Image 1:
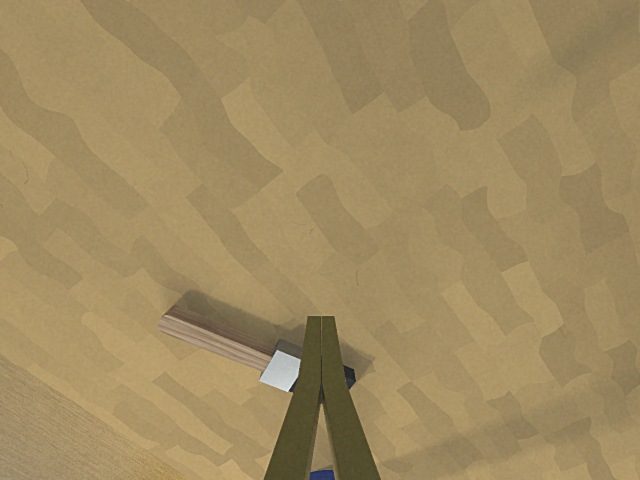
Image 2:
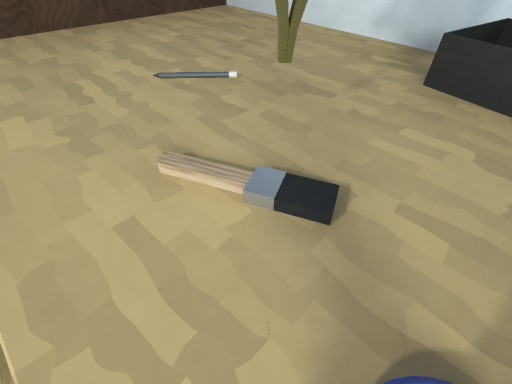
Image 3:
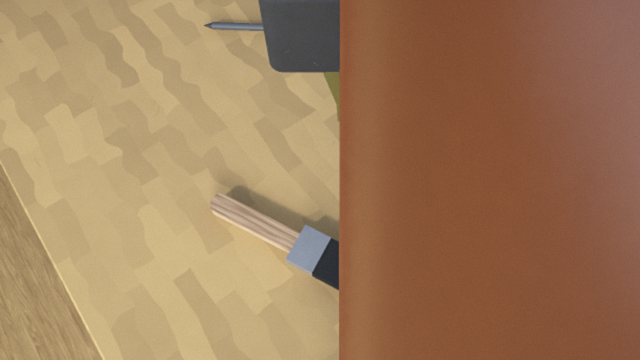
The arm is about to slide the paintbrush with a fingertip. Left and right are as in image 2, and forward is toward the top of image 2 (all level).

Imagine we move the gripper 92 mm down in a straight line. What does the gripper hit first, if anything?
The table
